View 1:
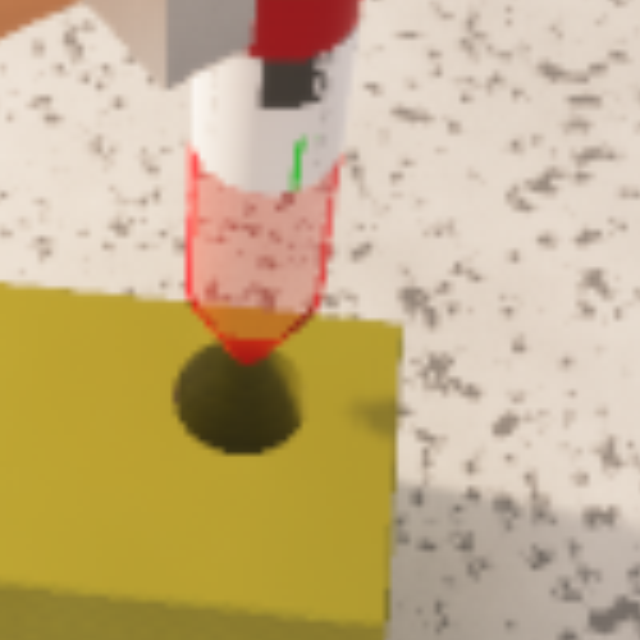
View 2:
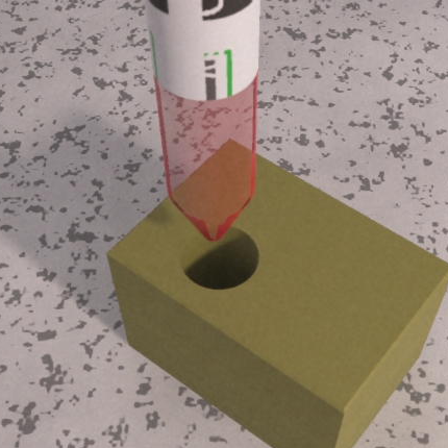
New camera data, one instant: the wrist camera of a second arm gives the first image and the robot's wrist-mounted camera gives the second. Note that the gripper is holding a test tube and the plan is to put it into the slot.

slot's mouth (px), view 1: x=240, y=396
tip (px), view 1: x=248, y=349
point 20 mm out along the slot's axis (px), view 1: x=247, y=326
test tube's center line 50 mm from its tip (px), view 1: x=266, y=149
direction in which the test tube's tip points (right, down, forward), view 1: [-0.01, 0.62, 0.79]
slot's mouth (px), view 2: x=219, y=256
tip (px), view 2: x=213, y=233
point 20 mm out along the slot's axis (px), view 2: x=217, y=208
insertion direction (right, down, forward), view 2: [-0.01, 0.54, 0.84]
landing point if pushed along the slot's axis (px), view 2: x=214, y=259
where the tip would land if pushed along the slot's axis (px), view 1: x=244, y=388
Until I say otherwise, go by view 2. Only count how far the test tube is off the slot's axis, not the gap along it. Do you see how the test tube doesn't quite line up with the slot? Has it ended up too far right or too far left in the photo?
It's ended up too far left.
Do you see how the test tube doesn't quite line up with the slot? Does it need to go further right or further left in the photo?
It needs to go further right.
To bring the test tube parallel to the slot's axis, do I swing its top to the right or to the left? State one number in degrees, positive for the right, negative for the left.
0
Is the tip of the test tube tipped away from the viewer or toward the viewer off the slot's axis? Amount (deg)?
0°
